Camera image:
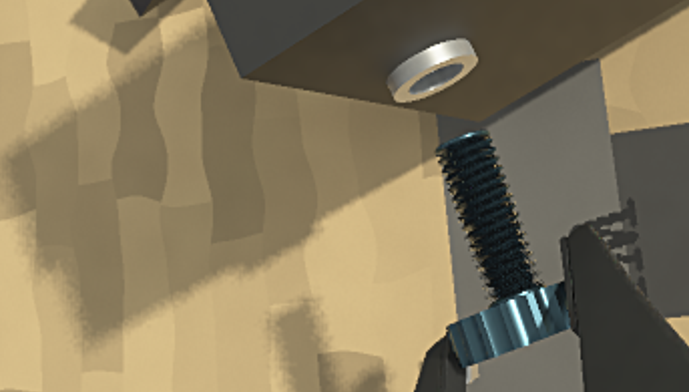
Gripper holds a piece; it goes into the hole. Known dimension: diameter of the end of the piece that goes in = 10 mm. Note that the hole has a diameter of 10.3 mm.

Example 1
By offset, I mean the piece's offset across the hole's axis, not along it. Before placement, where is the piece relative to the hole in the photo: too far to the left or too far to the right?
It's too far to the left.
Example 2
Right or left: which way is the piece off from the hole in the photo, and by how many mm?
Left, 0.8 mm
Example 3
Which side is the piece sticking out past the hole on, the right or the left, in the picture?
left
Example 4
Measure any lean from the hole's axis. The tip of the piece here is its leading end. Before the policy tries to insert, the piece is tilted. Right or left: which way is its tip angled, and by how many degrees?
Right, 7 degrees
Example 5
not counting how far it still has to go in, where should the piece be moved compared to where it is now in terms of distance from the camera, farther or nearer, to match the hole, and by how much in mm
farther, 2.3 mm
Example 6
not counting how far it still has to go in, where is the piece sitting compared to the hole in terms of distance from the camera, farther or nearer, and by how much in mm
nearer, 2.3 mm
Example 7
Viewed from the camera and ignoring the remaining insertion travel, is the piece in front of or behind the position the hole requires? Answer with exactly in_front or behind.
in_front
